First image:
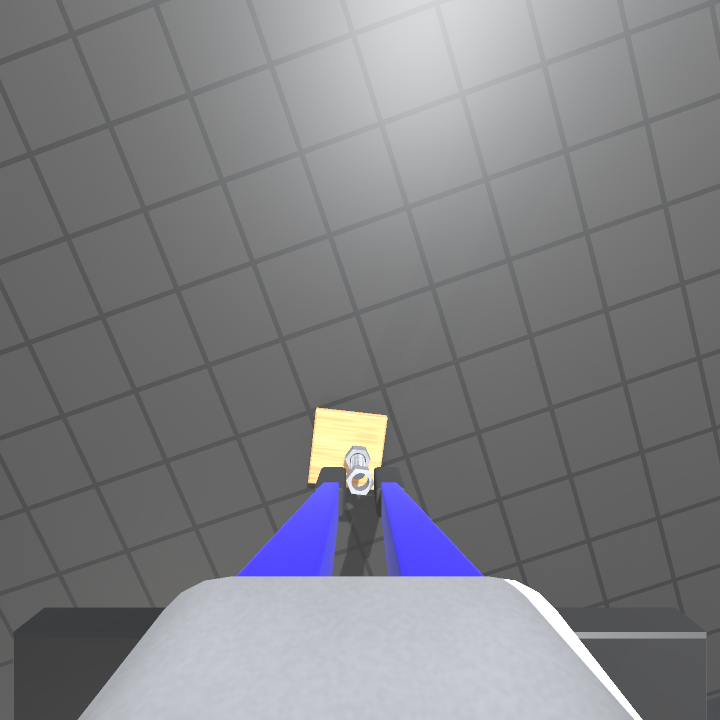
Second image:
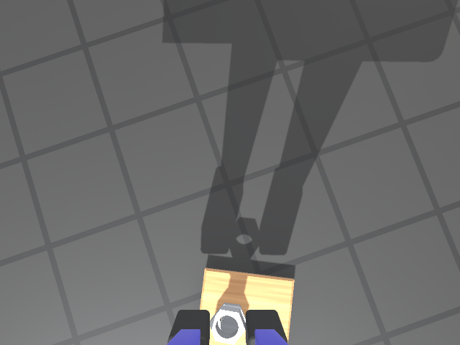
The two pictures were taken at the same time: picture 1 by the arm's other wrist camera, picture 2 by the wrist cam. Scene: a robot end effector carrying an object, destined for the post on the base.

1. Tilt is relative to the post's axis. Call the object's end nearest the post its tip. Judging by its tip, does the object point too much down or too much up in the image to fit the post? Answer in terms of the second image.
up
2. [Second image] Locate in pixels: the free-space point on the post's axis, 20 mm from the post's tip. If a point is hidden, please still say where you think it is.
(228, 340)
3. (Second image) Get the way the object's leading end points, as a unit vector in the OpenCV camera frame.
[0.10, 0.01, 1.00]
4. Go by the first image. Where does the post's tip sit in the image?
(358, 472)
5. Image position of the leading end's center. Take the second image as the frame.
(228, 321)
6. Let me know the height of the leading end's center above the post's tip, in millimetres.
0.9
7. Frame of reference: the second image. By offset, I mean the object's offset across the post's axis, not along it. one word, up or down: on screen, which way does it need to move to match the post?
down
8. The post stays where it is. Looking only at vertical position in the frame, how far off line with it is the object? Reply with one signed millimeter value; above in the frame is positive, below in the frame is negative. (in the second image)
+1.6 mm
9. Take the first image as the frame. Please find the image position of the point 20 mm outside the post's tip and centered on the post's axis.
(359, 498)
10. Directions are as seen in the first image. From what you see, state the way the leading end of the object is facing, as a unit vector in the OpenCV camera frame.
[-0.10, -0.01, 1.00]
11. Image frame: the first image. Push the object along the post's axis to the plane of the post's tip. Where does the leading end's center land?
(359, 476)
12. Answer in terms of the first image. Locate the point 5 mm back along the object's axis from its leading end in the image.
(360, 481)
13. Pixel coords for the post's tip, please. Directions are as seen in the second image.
(229, 326)
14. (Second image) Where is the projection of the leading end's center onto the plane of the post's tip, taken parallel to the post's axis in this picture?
(228, 321)
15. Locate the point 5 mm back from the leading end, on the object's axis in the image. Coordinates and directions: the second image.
(227, 326)
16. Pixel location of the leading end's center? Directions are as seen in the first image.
(359, 477)
